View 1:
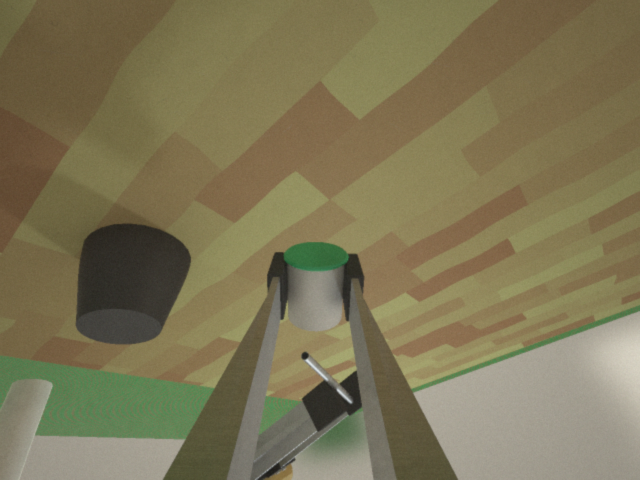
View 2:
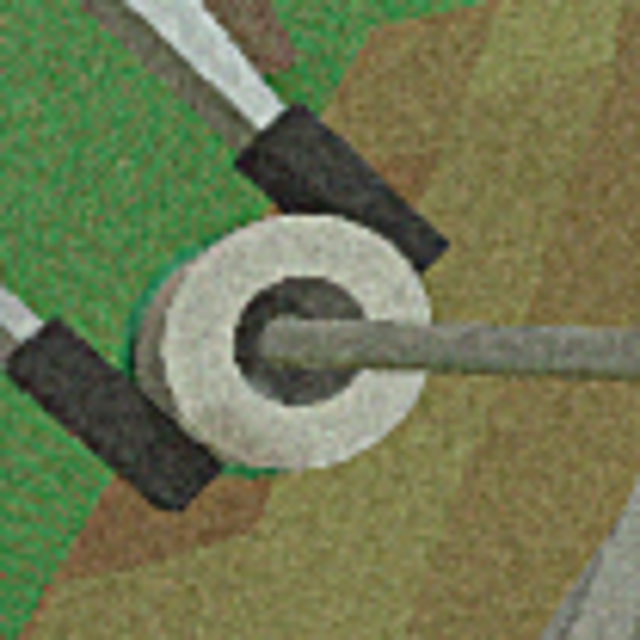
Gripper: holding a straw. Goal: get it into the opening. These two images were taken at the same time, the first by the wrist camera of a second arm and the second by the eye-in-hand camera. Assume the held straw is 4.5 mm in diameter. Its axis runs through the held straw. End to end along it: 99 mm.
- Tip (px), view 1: (304, 355)
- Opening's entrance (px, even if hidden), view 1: (314, 314)
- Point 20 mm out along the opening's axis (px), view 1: (314, 346)
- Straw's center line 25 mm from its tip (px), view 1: (320, 370)
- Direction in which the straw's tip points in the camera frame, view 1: [-0.33, -0.61, -0.72]
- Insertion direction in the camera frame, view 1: [0.02, -0.93, -0.37]
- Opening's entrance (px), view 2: (302, 340)
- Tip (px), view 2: (279, 342)
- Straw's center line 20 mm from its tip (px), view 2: (443, 348)
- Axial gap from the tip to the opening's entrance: 23.2 mm
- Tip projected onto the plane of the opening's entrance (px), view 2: (244, 351)
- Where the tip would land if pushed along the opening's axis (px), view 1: (305, 318)
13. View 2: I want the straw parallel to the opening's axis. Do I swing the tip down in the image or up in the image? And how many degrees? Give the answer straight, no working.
3° down
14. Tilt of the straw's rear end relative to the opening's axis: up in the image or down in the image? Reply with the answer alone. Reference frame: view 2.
Down
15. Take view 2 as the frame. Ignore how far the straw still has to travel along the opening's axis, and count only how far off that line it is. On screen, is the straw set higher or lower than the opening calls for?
lower
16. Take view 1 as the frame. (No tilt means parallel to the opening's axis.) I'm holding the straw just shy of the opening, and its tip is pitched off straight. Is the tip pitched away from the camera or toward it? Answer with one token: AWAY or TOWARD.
TOWARD
